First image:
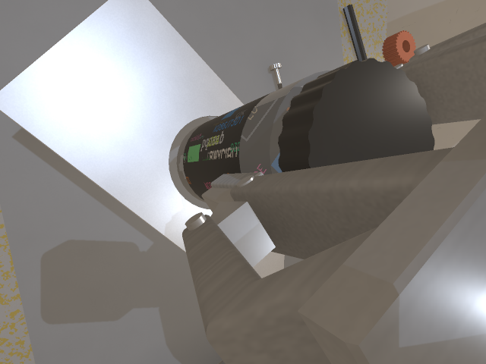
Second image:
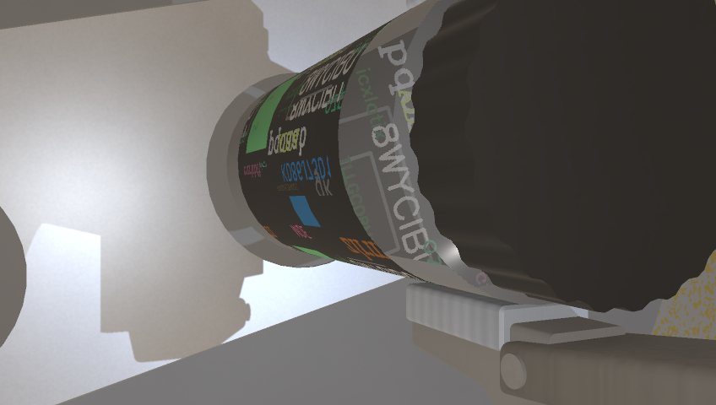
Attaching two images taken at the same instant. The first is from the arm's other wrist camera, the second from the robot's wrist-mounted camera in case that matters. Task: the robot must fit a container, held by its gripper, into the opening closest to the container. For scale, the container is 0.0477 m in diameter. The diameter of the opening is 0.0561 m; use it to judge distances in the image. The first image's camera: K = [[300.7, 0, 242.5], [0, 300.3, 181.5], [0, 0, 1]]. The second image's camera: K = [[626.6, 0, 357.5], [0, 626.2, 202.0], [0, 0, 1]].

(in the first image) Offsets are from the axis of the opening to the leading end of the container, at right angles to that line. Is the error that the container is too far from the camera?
No
